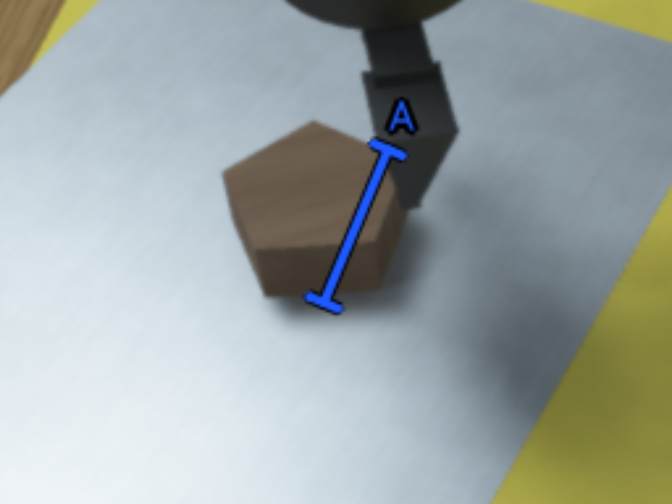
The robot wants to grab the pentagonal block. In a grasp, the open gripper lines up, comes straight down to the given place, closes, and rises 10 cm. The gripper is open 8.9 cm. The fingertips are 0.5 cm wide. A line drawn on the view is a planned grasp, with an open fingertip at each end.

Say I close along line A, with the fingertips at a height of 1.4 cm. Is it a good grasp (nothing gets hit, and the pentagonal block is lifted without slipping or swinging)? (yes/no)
yes
